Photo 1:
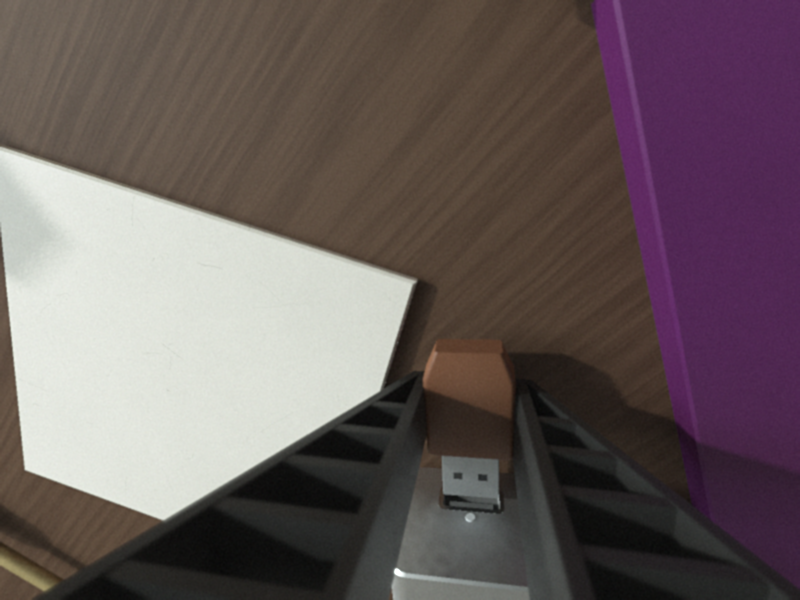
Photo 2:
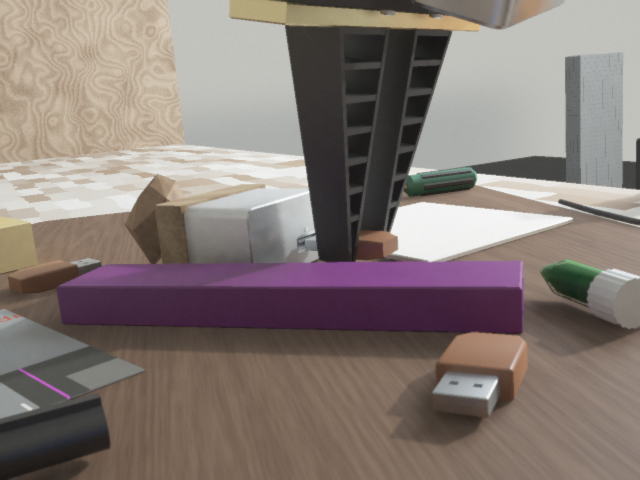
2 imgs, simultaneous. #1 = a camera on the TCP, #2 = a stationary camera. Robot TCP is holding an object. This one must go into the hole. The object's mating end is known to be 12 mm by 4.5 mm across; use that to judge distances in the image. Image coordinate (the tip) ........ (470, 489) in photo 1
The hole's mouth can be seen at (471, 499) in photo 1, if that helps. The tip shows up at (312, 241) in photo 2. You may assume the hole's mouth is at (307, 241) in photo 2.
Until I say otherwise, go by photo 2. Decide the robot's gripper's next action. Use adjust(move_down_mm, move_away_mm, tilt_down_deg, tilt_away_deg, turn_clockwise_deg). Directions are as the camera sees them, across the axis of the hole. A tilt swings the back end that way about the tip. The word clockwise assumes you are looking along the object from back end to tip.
adjust(-0.1, 0.0, 0, 0, 0)
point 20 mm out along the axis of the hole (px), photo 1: (470, 426)
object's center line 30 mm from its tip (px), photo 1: (469, 372)
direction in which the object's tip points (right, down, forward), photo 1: [0.07, 0.93, 0.37]
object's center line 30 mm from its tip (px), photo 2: (377, 245)
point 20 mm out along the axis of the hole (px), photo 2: (348, 243)
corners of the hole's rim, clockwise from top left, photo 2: (298, 238), (314, 232), (315, 243), (299, 250)
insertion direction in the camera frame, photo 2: [-0.84, -0.05, 0.54]
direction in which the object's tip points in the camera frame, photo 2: [-0.84, -0.05, 0.54]
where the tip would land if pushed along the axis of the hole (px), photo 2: (307, 241)
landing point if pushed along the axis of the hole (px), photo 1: (471, 499)
